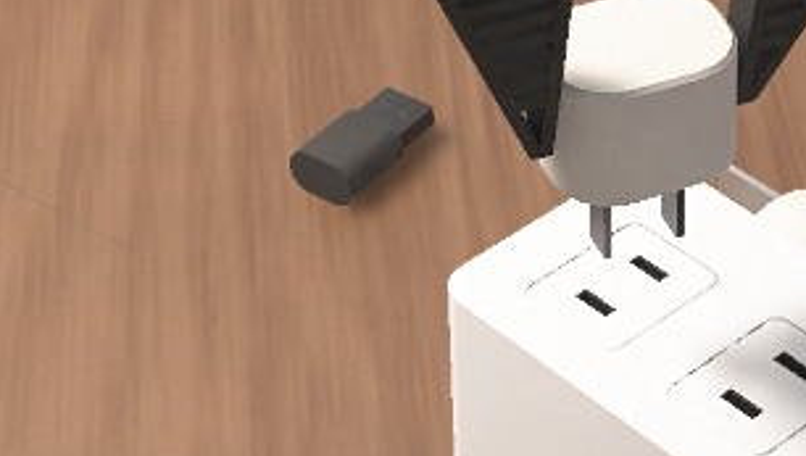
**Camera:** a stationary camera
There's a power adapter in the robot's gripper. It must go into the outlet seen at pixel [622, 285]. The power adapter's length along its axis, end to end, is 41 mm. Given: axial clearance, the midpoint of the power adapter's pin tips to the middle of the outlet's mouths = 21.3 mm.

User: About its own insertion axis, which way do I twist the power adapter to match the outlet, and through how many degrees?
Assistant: Counterclockwise, through 21 degrees.
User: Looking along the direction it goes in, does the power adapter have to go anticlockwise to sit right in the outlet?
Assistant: Yes
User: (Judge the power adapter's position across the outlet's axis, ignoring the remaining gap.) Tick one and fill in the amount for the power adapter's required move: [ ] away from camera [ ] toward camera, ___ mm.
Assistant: Away from camera, 13 mm
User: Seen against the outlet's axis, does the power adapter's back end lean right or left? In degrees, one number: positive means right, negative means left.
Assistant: -1
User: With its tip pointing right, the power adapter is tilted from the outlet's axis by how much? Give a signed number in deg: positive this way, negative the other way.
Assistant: +1
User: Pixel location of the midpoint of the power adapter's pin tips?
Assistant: (637, 238)
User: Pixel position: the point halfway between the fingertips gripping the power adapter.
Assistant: (637, 116)
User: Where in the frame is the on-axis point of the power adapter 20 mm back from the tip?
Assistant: (636, 142)
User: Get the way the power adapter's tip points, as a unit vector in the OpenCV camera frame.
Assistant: [0.00, 0.82, 0.57]
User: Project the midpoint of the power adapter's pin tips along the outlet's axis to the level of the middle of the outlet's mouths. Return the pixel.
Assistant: (636, 335)
